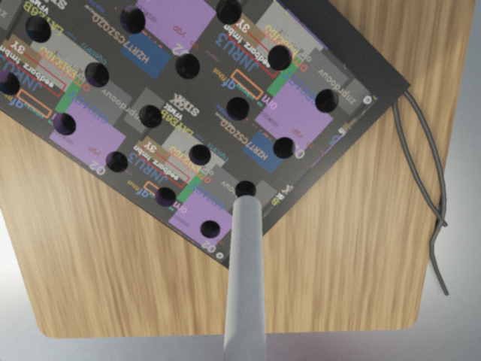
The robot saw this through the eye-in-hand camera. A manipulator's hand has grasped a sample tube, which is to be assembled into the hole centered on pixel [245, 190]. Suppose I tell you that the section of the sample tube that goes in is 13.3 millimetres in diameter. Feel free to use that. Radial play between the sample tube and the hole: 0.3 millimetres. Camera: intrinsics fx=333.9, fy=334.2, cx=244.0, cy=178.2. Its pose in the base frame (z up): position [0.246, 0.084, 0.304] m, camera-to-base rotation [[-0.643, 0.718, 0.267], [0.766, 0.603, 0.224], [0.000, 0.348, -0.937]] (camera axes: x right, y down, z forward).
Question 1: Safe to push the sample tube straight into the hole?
Not yet. Swing the sample tube's tail end 15° to the near side, pivoting on its tip. Move the sample tube 0.9 mm left and 13.4 mm to the far side. Then push it straight in.

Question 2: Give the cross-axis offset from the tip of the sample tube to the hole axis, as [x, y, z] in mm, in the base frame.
[10.7, 8.1, 0.0]

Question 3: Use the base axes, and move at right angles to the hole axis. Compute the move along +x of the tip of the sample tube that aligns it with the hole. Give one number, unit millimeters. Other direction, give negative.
10.7

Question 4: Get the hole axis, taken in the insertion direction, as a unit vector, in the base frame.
[0.00, 0.00, -1.00]
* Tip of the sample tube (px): (247, 205)
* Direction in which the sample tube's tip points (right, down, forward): [0.02, -0.59, 0.81]
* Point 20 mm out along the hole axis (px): (245, 203)
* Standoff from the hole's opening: 50.9 mm
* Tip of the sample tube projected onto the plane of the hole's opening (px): (246, 170)
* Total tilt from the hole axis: 15°
